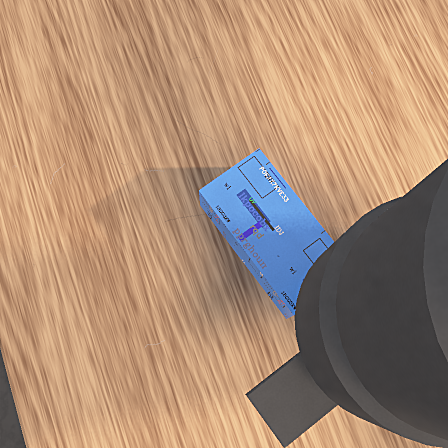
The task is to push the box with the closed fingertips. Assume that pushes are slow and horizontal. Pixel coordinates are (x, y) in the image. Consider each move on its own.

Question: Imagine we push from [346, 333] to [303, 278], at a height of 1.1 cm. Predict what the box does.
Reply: It slides along with almost no turn.

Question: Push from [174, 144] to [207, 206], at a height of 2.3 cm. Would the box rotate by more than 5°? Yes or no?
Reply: Yes

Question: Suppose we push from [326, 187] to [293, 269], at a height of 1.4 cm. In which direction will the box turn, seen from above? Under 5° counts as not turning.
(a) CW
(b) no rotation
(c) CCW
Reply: a

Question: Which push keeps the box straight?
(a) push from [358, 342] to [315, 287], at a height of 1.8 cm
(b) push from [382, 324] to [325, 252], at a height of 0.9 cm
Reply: (a)

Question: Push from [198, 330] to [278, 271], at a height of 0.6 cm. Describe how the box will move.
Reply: It slides, and turns counterclockwise by about 15° (seen from above).

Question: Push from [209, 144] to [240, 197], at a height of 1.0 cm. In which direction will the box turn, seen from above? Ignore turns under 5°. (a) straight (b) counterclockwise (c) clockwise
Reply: a

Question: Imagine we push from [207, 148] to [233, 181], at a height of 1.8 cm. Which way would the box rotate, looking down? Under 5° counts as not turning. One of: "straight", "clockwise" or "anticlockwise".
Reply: straight

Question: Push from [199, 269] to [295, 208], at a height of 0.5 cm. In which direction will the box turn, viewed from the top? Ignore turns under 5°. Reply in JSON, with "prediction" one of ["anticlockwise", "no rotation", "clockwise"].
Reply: {"prediction": "clockwise"}

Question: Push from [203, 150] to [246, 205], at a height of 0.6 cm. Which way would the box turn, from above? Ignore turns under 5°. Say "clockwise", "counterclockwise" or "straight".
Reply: straight

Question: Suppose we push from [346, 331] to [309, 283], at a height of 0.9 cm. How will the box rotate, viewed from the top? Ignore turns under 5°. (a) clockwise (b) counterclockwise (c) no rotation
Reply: c

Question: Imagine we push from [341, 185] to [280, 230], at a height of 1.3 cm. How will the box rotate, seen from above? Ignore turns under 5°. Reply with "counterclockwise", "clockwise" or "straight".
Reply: straight
